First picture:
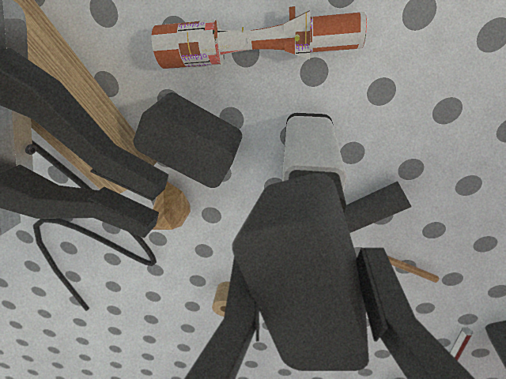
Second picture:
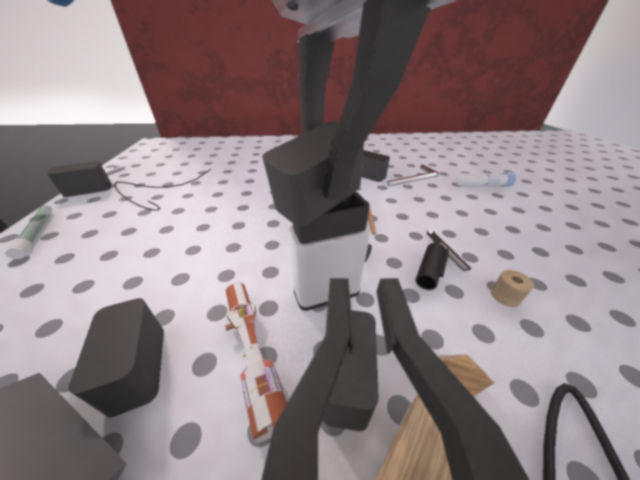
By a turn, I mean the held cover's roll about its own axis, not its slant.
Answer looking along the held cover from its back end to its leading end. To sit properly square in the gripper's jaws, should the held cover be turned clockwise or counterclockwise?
Clockwise
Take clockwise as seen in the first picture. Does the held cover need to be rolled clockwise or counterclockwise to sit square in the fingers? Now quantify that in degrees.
Clockwise, 21.2 deg
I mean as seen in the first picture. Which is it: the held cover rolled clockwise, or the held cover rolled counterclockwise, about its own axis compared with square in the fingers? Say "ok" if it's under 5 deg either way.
Counterclockwise
